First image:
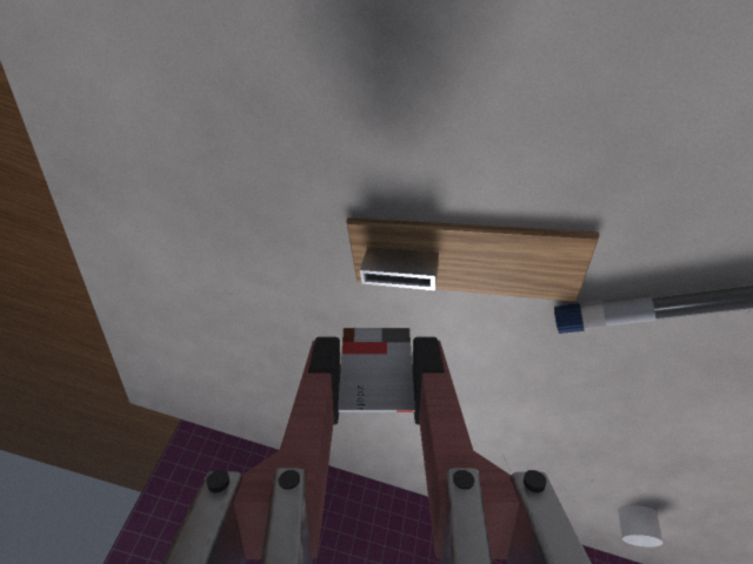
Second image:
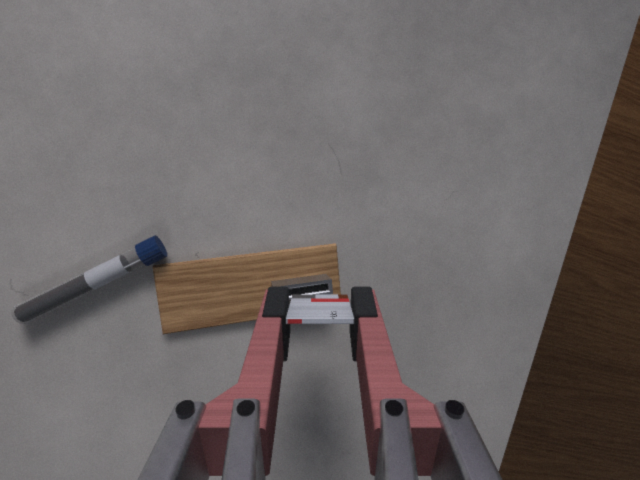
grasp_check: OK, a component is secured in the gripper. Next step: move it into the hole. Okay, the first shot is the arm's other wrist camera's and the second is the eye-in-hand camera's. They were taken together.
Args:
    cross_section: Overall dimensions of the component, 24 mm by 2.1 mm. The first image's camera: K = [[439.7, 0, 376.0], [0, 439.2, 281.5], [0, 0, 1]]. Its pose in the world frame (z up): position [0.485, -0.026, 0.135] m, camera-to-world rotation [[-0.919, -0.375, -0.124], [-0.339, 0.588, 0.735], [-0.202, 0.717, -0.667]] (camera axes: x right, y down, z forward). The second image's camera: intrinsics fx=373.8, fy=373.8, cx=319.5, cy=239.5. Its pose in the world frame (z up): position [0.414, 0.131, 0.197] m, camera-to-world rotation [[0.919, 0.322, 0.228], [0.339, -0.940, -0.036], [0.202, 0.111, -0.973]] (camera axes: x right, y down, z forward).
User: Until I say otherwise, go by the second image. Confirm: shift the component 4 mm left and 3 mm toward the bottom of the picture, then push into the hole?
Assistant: No. Swing the component's back end 12° right, pivoting on its leading end. Twist it 5° counterclockwise, as seen from its back end. Then make that move, and guide it straight in.
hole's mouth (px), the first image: (397, 280)
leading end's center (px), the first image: (376, 329)
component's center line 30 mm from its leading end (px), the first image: (376, 405)
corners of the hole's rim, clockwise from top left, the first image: (365, 274), (429, 279), (429, 286), (366, 280)
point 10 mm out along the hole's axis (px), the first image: (392, 299)
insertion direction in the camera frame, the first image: [0.20, -0.72, 0.67]
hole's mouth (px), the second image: (303, 290)
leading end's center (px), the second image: (319, 296)
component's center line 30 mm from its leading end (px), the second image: (319, 319)
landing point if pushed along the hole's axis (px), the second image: (310, 284)
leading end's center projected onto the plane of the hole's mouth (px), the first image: (388, 283)
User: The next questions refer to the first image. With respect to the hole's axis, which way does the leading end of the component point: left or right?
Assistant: left
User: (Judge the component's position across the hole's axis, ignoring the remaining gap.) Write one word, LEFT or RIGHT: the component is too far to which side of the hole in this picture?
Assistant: LEFT
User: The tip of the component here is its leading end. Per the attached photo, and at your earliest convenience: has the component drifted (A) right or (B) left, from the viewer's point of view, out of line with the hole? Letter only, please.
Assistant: B
